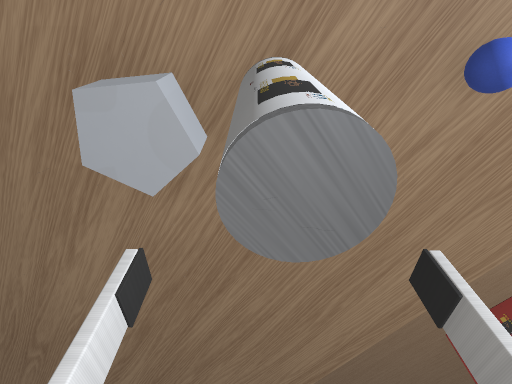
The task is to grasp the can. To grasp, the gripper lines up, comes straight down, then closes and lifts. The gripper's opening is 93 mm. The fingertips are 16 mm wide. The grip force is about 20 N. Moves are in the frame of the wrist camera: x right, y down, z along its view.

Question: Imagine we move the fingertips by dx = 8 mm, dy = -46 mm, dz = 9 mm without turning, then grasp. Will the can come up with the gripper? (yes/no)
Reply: yes
